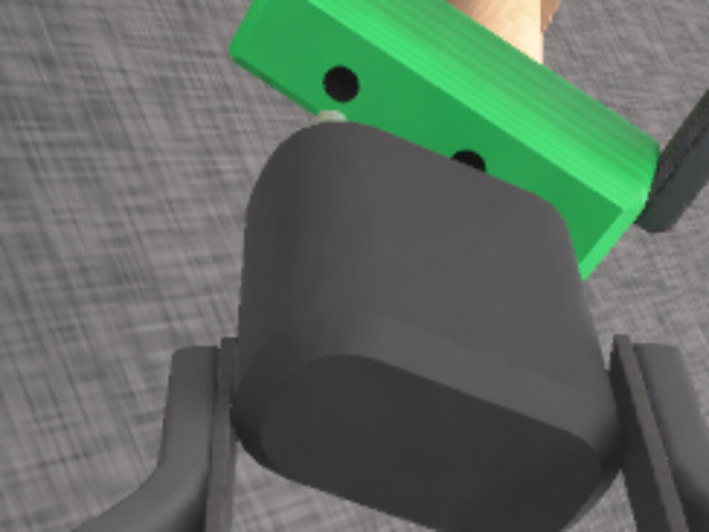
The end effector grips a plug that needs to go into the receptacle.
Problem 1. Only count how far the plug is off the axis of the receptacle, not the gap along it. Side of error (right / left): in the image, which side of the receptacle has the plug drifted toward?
Right
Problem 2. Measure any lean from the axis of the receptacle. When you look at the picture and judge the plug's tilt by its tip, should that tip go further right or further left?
The tip should go further right.
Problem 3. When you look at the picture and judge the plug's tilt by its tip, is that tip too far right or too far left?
The tip is too far left.
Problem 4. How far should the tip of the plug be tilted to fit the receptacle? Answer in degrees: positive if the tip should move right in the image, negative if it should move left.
+19°
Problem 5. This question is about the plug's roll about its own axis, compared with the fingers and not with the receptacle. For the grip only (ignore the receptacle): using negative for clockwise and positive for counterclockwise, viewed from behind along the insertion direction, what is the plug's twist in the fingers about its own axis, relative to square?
-26°
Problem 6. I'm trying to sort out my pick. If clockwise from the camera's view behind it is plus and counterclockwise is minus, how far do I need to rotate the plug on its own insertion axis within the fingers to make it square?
-26°
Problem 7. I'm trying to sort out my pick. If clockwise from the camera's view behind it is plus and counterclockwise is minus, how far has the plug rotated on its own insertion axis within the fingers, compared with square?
26°
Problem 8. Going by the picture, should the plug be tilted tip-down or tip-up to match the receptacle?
tip-down
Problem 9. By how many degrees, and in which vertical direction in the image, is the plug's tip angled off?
6° up
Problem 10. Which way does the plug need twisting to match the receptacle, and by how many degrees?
Clockwise, 2°
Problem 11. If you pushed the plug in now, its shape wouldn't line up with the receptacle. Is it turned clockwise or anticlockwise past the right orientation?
It's turned anticlockwise past it.
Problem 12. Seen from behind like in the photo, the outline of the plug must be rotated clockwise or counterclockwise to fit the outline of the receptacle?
clockwise
